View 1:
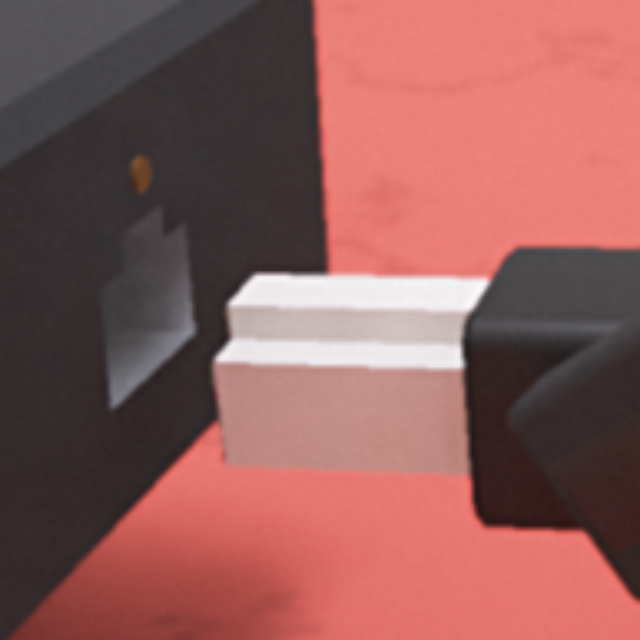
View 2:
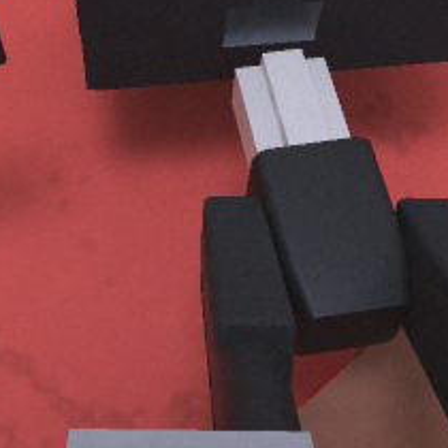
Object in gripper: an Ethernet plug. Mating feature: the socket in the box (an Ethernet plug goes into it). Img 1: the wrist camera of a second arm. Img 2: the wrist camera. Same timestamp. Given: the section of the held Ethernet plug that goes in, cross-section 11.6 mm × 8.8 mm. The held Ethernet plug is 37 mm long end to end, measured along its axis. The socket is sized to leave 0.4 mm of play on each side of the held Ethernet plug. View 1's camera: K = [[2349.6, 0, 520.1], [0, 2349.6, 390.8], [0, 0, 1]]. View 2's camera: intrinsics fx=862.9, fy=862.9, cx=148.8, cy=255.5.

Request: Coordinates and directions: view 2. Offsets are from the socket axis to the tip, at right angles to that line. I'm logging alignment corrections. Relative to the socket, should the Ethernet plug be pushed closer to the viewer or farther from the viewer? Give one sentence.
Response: It should be pushed closer to the viewer.
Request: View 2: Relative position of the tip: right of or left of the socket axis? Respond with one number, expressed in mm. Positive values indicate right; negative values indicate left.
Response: -0.9
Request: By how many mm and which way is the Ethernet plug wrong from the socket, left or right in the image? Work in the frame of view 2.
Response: 0.9 mm left
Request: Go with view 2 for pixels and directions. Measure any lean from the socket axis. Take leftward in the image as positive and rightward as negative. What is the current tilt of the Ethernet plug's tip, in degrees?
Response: 4°
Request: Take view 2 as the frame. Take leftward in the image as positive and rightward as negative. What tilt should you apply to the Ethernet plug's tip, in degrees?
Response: -4°
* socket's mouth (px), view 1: (149, 313)
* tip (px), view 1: (247, 376)
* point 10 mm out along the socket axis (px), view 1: (307, 326)
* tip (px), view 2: (276, 78)
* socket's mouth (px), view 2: (271, 24)
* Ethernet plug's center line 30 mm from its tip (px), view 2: (335, 278)
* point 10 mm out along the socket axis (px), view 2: (284, 86)
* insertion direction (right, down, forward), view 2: [-0.10, -0.89, 0.45]
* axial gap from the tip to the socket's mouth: 6.0 mm
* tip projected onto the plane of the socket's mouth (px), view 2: (268, 42)
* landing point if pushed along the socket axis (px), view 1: (154, 367)
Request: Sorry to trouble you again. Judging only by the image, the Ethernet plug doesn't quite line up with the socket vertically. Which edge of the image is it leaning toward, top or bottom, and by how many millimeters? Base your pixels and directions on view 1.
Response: Bottom, 3.2 mm
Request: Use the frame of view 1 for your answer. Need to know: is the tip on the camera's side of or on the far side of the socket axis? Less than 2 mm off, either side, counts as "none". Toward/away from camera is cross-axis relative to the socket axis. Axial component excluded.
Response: none
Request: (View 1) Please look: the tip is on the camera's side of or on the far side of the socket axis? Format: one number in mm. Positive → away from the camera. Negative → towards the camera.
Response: 1.4
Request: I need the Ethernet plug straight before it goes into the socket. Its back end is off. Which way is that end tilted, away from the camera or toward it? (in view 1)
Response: Away from the camera.
